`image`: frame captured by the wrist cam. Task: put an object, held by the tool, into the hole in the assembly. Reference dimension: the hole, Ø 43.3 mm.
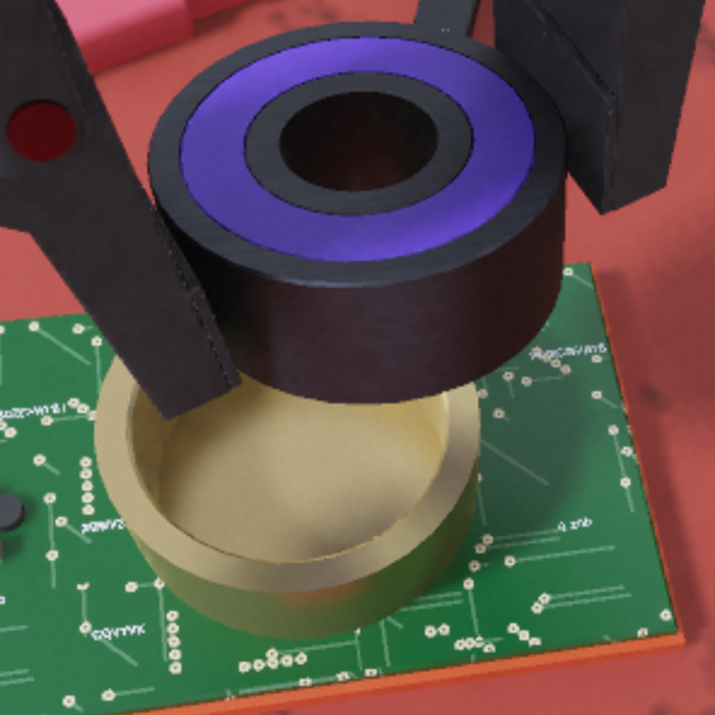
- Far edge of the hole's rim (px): [271, 291]
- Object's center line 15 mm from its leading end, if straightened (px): [367, 165]

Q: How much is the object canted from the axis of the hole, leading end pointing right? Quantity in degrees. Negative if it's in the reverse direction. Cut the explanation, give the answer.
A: 1
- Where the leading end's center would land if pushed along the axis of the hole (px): [390, 420]
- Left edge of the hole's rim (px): [130, 439]
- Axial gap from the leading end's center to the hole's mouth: 32.4 mm
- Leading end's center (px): [376, 264]

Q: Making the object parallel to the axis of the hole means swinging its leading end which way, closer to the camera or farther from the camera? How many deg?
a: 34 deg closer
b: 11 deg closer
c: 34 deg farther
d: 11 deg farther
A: d

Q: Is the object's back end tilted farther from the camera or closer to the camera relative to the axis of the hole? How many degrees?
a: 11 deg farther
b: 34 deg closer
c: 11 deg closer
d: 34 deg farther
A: a
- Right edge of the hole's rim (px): [443, 398]
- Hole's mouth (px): [290, 418]
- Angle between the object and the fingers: 10 deg
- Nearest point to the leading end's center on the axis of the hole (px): [252, 261]
